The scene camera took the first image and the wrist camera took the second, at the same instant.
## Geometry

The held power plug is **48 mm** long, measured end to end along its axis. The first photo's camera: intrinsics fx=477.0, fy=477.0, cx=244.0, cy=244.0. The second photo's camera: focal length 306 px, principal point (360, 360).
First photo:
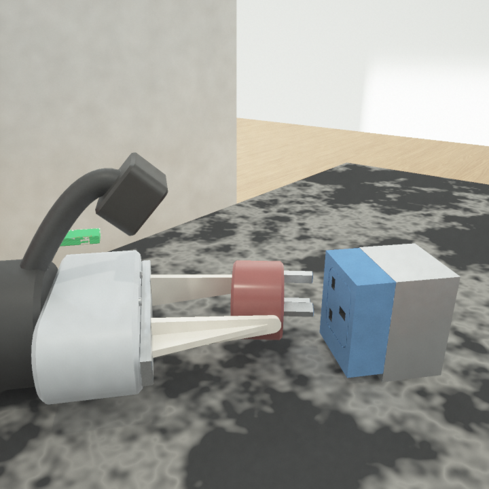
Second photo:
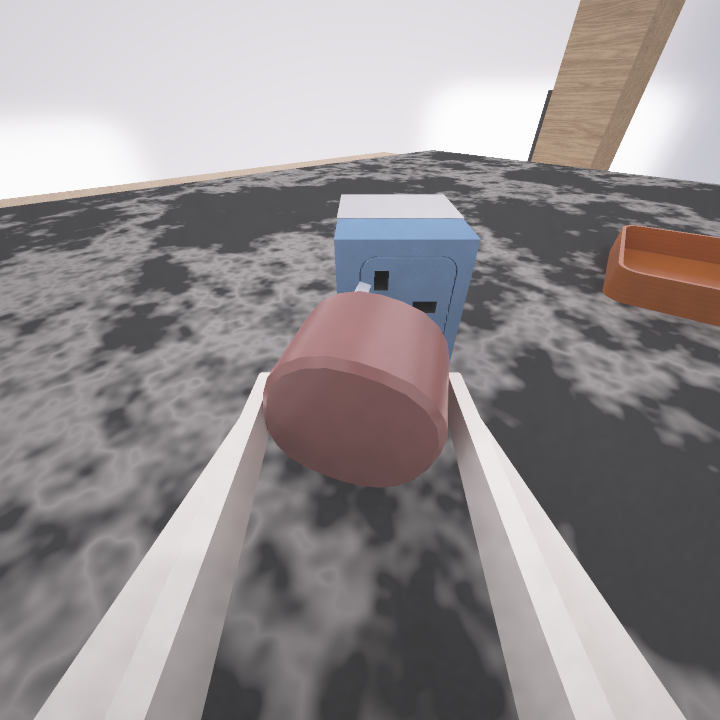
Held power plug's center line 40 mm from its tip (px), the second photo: (354, 411)
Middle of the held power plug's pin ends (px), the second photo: (382, 325)
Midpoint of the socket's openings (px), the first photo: (337, 307)
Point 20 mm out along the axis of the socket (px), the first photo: (305, 310)
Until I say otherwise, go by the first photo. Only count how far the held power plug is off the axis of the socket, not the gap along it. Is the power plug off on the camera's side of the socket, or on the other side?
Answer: the other side
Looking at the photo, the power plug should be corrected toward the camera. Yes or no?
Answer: Yes
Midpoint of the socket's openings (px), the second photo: (404, 307)
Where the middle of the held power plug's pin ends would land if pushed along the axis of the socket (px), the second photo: (380, 307)
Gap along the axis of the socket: 1.2 cm
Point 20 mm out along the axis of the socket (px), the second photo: (411, 338)
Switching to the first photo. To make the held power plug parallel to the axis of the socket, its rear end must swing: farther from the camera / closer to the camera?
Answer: Closer
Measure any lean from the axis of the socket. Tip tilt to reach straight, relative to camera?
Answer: 12° away from the camera.
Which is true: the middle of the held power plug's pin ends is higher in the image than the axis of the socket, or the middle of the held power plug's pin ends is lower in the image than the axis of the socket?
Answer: Higher
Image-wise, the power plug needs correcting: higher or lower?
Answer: Lower
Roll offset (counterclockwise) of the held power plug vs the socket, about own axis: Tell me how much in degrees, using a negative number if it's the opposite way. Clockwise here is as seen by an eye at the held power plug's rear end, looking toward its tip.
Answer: -13
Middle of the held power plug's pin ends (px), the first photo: (312, 301)
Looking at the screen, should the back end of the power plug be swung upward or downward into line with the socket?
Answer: downward
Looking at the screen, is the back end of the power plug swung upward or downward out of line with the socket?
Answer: upward
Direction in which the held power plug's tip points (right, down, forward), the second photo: [0.23, -0.64, 0.74]
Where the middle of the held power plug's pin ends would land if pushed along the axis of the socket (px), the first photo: (331, 299)
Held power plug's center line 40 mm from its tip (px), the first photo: (246, 299)
